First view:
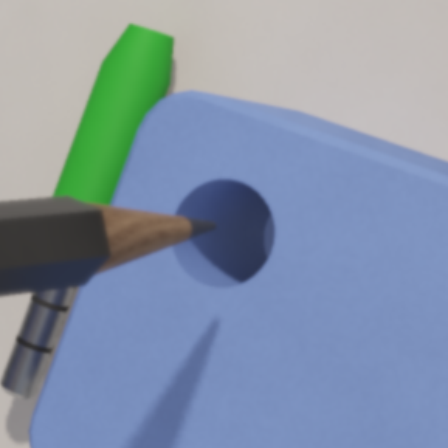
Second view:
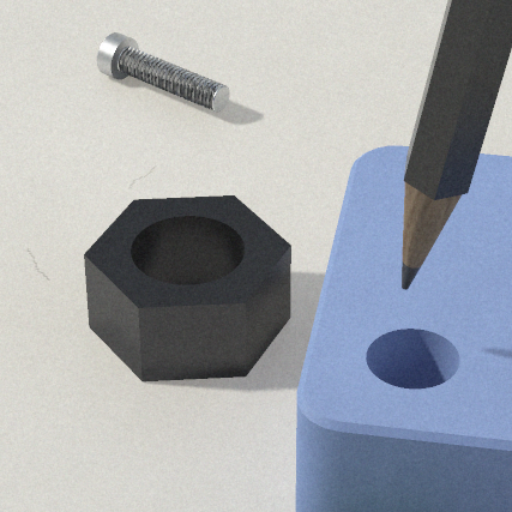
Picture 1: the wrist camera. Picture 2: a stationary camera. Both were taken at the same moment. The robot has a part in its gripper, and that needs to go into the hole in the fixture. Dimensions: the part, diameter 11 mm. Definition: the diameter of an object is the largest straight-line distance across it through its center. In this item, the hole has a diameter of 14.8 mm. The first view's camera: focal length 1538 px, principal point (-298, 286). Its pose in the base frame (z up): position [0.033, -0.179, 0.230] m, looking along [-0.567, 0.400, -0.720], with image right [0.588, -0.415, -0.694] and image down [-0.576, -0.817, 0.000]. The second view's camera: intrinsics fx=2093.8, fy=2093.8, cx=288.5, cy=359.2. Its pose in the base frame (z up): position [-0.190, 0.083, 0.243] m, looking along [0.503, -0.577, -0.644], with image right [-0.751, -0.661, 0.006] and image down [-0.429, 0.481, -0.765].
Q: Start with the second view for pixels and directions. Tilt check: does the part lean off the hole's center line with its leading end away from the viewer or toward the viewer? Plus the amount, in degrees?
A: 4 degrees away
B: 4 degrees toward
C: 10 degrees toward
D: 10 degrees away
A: D
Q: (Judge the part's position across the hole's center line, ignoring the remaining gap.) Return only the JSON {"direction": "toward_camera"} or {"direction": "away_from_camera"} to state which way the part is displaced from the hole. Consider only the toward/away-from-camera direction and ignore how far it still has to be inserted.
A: {"direction": "away_from_camera"}
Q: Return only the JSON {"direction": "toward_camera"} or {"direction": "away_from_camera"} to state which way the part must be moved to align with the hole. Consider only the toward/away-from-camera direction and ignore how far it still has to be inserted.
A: {"direction": "toward_camera"}
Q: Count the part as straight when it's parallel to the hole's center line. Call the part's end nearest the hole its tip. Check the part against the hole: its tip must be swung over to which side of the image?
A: Right
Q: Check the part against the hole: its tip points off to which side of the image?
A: Left
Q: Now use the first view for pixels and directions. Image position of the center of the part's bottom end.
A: (212, 225)
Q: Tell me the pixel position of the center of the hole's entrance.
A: (221, 233)
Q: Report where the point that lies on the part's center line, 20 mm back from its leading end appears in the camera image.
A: (106, 237)
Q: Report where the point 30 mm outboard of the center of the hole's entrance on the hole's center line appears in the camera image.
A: (110, 227)
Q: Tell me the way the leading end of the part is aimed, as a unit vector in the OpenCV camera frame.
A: [0.83, -0.09, 0.56]
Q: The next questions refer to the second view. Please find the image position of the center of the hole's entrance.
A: (412, 358)
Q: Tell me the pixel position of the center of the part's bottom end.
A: (405, 287)
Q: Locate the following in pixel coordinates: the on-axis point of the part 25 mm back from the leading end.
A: (436, 175)
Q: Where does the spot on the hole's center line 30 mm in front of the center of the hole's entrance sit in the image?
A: (421, 202)
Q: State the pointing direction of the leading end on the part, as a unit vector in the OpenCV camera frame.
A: [-0.14, 0.63, 0.77]
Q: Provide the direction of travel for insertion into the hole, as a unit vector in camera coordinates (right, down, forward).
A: [-0.01, 0.76, 0.64]
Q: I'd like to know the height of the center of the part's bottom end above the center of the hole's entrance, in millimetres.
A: 11
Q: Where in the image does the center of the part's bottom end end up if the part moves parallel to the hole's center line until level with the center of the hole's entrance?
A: (402, 342)
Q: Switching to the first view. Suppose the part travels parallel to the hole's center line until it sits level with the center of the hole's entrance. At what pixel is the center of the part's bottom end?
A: (251, 228)
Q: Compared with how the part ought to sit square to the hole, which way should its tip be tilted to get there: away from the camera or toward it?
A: Away from the camera
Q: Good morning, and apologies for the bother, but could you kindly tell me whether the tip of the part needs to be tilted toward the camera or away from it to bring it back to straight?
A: Away
